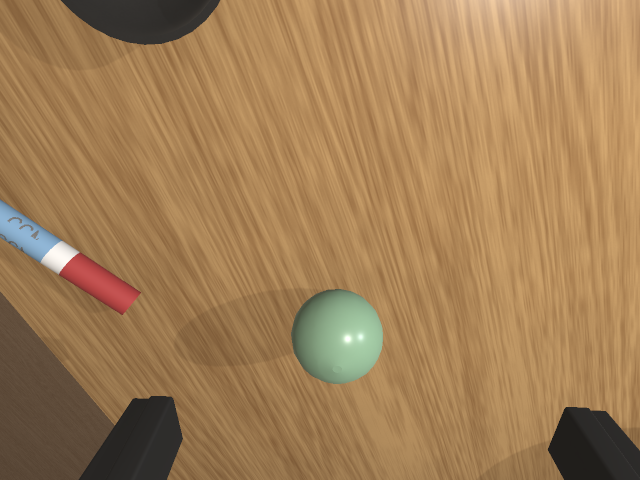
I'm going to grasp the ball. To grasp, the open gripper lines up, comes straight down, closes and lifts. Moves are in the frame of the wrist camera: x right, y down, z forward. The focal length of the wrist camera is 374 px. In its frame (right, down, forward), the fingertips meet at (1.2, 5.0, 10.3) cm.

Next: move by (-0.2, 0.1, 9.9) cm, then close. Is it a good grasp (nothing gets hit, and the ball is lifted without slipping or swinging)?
Yes.
